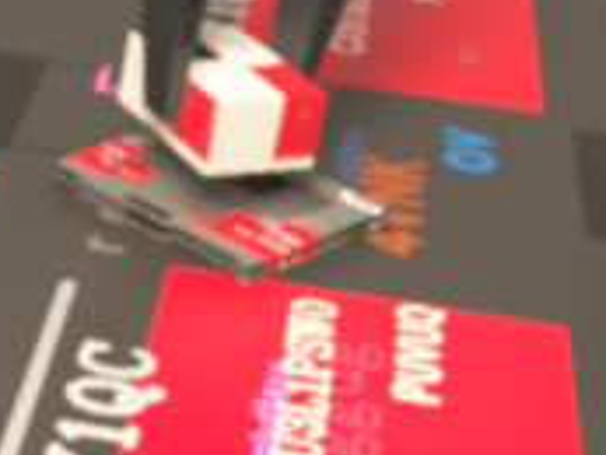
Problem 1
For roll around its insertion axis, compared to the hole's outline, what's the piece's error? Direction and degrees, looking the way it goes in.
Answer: Clockwise 17°
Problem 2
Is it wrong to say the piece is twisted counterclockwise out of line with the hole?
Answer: Yes
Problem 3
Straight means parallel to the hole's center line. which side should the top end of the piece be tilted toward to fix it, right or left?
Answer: left
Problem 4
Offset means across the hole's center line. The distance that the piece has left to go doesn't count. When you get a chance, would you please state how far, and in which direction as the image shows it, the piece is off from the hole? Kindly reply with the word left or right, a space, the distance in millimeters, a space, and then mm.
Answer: left 3.3 mm
